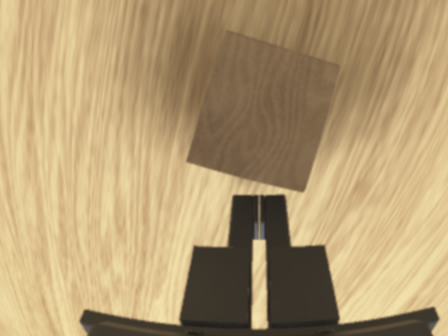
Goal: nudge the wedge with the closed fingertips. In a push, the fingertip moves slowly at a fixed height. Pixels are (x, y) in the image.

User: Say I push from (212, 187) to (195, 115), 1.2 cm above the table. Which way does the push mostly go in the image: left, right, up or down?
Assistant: up

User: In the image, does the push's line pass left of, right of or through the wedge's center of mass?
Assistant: Left of it

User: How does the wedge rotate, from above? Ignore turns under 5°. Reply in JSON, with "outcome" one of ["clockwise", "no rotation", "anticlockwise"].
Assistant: {"outcome": "clockwise"}
